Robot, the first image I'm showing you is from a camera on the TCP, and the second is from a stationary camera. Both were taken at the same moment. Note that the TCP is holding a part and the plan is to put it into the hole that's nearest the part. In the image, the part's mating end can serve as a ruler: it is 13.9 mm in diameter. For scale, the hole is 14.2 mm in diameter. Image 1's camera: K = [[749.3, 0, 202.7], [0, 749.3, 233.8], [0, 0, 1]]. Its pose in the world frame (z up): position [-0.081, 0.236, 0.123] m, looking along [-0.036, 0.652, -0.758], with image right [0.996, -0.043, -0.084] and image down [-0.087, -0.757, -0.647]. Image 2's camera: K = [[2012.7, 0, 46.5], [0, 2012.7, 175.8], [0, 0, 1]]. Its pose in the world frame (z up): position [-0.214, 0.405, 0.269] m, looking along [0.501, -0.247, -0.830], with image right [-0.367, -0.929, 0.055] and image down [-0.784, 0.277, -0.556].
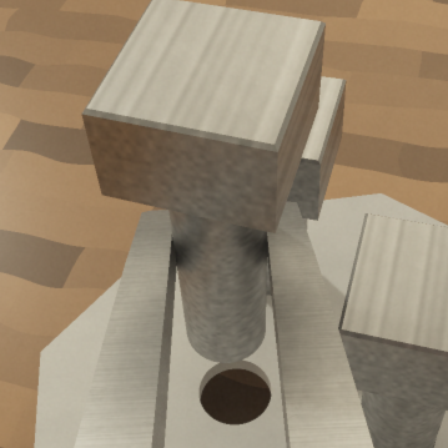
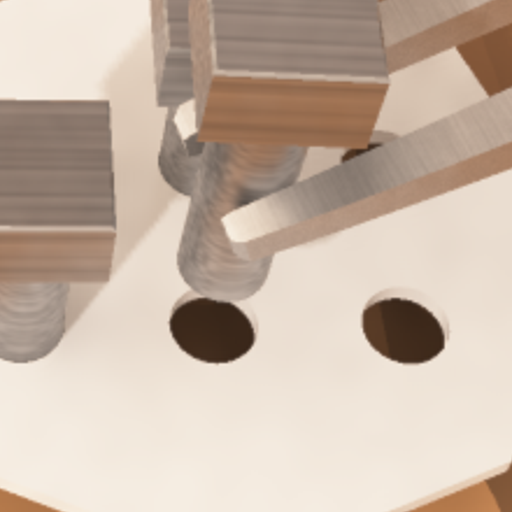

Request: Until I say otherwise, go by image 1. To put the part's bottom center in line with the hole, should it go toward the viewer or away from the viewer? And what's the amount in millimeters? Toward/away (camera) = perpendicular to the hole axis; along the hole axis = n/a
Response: 1.6 mm toward

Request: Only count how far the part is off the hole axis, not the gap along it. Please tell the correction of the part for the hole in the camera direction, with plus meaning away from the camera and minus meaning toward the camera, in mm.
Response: -1.6 mm

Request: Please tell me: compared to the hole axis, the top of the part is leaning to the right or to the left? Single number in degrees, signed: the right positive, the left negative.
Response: 1

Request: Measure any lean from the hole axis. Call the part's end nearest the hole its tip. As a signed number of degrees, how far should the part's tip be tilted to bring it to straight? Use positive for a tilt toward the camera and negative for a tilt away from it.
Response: +3°

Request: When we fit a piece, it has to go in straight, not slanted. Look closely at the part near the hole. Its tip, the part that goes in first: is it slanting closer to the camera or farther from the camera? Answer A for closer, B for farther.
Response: B
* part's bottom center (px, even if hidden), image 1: (226, 333)
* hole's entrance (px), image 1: (235, 391)
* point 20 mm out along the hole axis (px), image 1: (229, 335)
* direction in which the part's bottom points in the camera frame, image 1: [0.06, 0.62, 0.79]
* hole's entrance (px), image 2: (213, 324)
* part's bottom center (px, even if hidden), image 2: (220, 270)
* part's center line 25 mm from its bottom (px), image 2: (248, 172)
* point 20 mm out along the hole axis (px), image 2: (230, 258)
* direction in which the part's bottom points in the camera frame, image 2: [-0.09, 0.59, 0.81]
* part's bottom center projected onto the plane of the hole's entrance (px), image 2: (206, 329)
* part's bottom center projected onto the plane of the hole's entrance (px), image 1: (232, 384)
